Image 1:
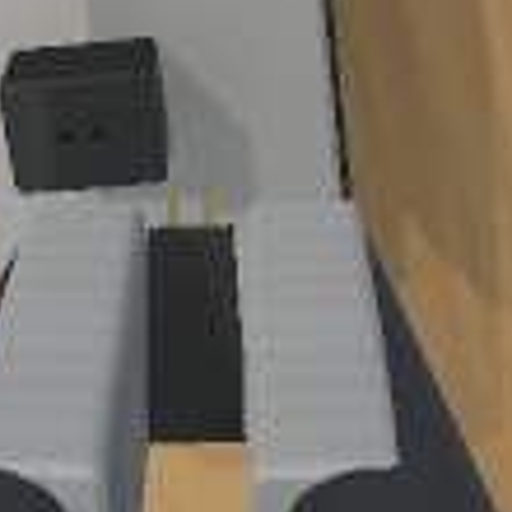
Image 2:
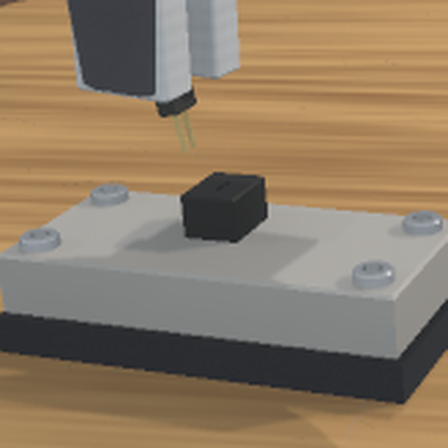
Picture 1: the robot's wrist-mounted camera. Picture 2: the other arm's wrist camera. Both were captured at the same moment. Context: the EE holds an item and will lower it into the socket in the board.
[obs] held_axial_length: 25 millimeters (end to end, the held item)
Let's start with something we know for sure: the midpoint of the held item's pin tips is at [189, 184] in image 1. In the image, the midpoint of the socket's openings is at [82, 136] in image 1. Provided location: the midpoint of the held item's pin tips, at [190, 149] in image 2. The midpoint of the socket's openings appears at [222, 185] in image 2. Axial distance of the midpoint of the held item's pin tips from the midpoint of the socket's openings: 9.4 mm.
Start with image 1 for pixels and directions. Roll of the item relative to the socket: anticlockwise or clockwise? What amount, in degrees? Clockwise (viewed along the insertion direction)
Can't tell exactly from this view: somewhere between 31.0° clockwise and 0.0°. A closer look or another angle would help.
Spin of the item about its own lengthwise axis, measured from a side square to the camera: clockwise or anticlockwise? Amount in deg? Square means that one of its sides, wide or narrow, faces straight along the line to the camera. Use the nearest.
Hard to tell from this view: somewhere between 22.0° clockwise and 9.0° anticlockwise. I'd look again from closer, or from another side.
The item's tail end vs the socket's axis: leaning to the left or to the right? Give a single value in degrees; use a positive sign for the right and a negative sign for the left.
3.8
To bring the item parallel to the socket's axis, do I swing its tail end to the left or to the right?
Left
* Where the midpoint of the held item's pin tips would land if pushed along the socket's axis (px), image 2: [196, 203]
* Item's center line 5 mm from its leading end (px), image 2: [181, 121]
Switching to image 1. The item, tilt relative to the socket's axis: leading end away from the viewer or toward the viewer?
Toward
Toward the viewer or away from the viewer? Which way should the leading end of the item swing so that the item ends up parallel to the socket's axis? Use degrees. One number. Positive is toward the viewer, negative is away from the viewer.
-9.6
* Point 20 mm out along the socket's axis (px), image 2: [211, 73]
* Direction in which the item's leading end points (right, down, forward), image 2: [0.21, 0.91, 0.35]
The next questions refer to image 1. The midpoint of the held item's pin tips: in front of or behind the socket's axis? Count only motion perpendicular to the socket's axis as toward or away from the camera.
In front
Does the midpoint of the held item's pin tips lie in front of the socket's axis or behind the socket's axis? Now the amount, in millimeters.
In front, 1.9 mm
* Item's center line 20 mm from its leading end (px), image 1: [195, 373]
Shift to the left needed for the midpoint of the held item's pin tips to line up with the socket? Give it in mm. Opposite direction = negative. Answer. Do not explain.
8.8
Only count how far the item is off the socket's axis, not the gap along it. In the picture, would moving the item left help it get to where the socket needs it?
Yes
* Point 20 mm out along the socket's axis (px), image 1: [54, 262]
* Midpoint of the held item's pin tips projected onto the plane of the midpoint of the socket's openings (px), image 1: [191, 130]
